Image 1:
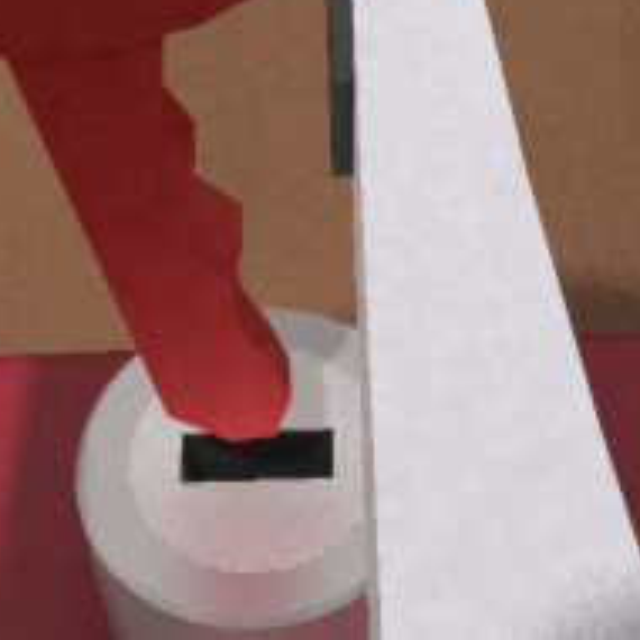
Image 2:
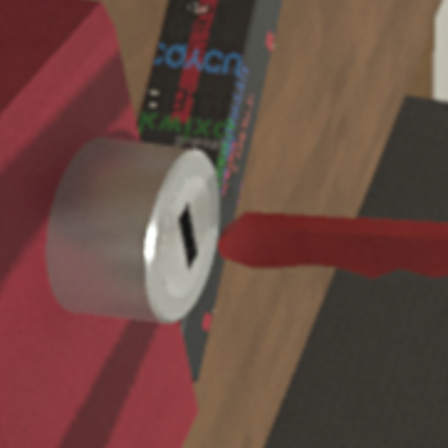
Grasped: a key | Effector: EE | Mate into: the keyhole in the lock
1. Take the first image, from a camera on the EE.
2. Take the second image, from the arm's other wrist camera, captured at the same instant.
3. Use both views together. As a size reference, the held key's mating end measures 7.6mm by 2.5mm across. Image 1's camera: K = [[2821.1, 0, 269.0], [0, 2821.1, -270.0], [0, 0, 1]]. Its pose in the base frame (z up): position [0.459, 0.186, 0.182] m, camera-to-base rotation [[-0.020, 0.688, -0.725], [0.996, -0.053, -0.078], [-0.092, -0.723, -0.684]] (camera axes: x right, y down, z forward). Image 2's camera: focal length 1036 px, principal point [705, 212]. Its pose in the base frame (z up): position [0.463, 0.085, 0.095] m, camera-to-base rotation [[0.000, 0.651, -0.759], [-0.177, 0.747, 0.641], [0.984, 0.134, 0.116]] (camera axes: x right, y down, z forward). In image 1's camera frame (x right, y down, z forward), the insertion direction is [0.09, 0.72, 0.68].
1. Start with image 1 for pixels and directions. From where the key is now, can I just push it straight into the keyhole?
Not yet. Tilt the key's back end 7° to the right, pivoting on its leading end. Then slide it straight in.
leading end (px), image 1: [253, 416]
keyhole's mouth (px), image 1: [257, 456]
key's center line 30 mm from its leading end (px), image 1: [106, 64]
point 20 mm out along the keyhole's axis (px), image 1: [217, 228]
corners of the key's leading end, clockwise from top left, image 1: [231, 398], [274, 393], [274, 435], [231, 441]
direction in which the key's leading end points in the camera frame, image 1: [0.21, 0.69, 0.69]
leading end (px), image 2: [222, 242]
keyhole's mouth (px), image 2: [187, 236]
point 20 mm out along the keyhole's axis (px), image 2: [370, 260]
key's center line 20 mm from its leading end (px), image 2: [401, 252]
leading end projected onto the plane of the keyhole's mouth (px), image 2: [188, 237]
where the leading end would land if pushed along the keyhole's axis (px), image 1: [259, 456]

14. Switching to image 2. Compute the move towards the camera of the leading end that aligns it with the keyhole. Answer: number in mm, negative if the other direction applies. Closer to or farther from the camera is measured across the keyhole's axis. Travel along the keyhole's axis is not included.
0.1
